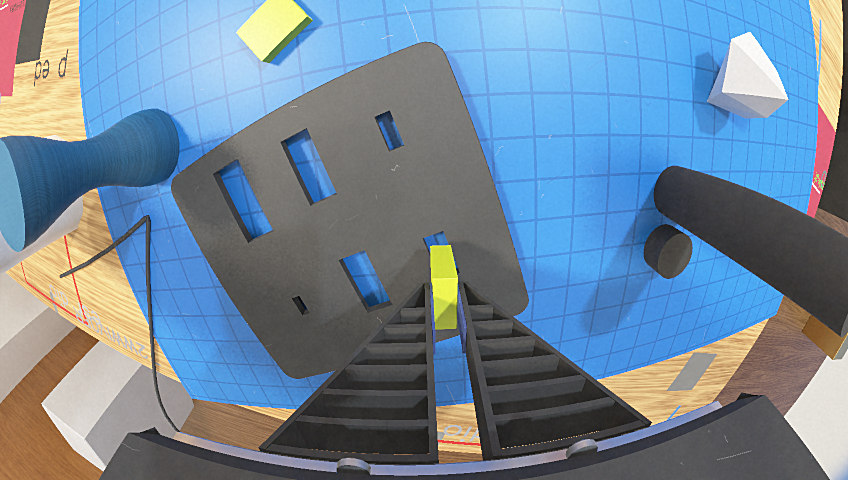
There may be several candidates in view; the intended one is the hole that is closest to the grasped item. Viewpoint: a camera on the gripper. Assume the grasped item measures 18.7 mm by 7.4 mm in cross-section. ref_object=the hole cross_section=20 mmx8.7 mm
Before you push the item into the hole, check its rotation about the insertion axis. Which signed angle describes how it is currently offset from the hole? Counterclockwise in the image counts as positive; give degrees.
-20°

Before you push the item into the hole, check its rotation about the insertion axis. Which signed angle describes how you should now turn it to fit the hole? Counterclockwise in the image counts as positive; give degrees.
+20°

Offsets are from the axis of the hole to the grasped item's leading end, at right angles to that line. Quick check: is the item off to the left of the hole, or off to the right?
It's off to the left.

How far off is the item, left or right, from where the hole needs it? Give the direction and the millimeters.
1.0 mm left

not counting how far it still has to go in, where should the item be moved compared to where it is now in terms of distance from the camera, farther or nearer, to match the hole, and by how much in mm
farther, 0.8 mm

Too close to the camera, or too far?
Too close.
